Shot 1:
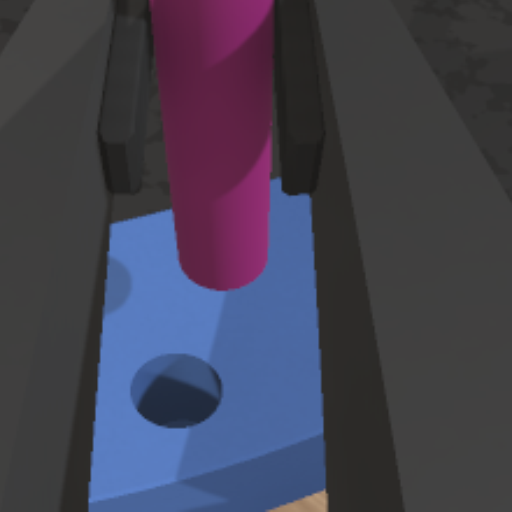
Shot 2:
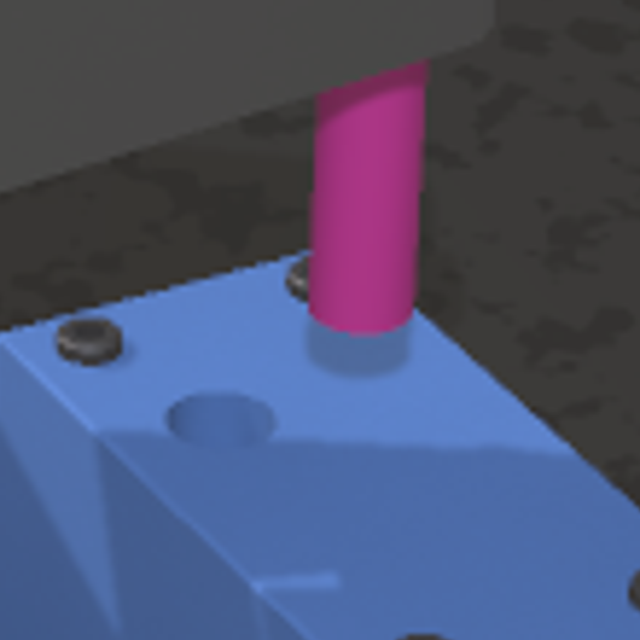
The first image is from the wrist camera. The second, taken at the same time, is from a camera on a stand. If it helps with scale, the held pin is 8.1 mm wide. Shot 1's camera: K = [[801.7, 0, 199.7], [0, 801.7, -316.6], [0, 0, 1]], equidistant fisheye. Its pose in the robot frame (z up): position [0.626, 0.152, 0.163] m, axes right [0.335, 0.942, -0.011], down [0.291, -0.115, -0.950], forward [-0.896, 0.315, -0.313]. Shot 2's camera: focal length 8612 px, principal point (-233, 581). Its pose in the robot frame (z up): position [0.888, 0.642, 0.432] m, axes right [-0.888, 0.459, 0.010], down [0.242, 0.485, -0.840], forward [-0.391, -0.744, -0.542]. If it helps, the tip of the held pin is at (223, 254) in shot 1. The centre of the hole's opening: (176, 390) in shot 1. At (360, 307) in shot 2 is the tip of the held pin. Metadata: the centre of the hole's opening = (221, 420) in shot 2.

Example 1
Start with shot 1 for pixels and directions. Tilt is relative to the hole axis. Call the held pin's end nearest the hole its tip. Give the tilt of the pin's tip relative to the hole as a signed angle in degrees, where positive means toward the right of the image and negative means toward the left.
+1.7°

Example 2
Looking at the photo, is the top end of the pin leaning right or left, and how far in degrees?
Left, 1.7°

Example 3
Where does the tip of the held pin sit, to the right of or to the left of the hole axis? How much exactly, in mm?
4.7 mm right

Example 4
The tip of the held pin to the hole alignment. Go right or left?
Left

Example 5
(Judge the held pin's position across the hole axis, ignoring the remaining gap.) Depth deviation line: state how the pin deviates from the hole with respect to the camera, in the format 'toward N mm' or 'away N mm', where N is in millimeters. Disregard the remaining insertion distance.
away 9.4 mm

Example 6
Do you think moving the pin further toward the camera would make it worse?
No
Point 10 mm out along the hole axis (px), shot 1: (172, 351)
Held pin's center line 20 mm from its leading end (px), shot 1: (217, 120)
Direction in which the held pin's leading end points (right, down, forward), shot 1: [0.04, 0.95, 0.31]
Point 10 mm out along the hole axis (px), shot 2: (226, 309)
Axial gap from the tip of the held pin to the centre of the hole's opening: 12.1 mm
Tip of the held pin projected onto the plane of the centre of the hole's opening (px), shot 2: (353, 442)
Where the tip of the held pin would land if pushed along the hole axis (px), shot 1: (222, 310)
